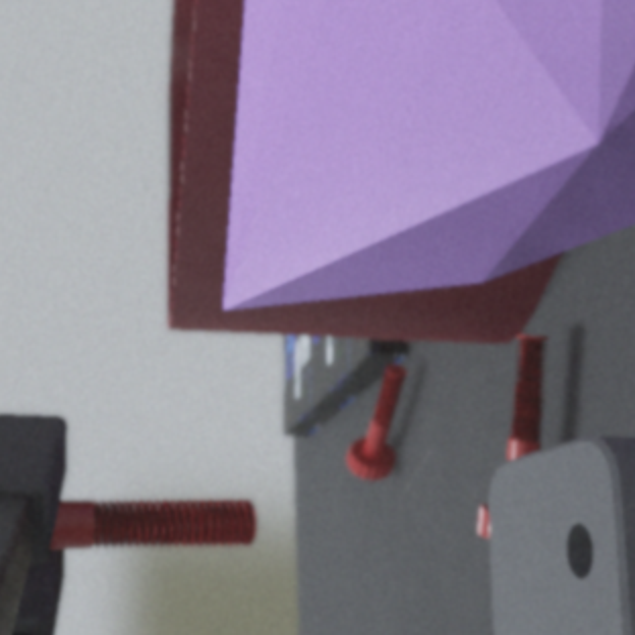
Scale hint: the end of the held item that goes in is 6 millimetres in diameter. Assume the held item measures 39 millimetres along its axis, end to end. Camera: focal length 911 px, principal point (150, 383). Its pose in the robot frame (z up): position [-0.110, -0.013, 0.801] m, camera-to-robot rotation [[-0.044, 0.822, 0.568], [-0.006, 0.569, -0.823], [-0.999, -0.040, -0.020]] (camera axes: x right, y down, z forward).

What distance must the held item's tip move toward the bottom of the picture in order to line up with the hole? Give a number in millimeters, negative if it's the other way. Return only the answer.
2.0
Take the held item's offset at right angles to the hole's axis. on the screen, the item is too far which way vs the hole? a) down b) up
b
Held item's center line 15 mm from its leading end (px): (130, 523)
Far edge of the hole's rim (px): (566, 550)
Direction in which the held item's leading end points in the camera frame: [0.97, 0.02, 0.22]
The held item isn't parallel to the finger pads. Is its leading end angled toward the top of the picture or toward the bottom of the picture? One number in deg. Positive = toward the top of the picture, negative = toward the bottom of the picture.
-2.3
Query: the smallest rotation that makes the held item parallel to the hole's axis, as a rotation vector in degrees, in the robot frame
[10, 6, 0]
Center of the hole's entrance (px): (579, 550)
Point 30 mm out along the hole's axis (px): (340, 542)
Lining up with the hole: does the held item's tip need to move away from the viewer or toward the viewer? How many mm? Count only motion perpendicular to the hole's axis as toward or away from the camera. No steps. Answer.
1.2 mm away
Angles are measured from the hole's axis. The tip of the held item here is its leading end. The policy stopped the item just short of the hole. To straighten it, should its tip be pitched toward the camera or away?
Its tip should be pitched toward the camera.
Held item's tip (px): (250, 522)
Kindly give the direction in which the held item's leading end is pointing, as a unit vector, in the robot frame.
[0.10, -0.17, -0.98]
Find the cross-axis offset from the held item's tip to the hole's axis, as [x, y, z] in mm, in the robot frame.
[2.3, 0.5, 0.0]
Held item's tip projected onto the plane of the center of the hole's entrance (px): (583, 534)
